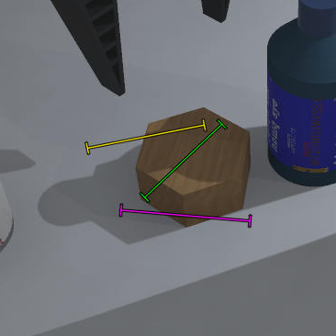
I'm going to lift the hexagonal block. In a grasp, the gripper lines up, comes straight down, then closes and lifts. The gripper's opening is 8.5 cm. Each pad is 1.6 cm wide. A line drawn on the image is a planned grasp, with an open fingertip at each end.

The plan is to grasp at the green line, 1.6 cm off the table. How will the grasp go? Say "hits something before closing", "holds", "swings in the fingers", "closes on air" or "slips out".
holds
